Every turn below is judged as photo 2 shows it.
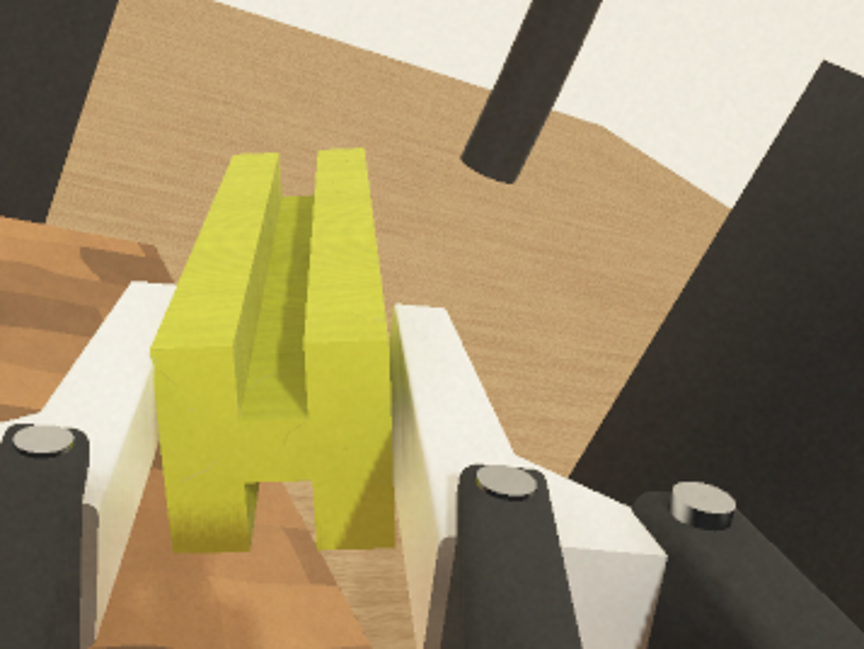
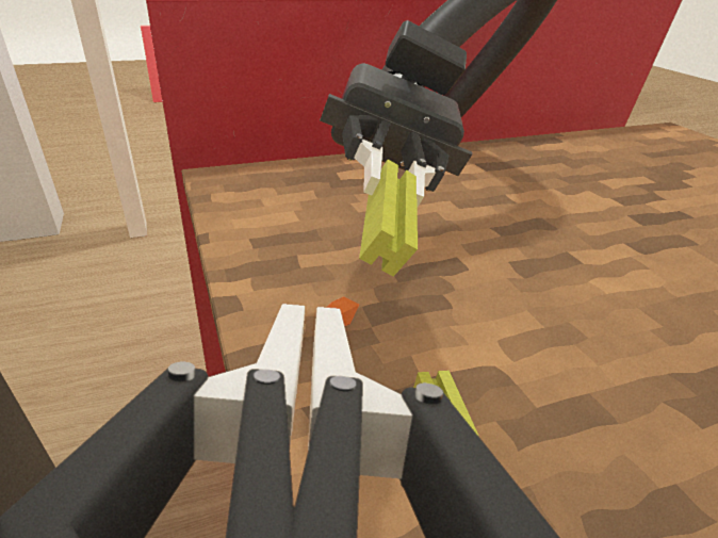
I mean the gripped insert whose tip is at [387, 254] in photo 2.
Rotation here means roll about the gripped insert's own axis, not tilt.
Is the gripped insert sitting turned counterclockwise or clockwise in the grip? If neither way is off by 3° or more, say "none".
clockwise

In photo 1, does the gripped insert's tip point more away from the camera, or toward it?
away

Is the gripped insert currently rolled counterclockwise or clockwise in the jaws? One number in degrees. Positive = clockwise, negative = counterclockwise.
8
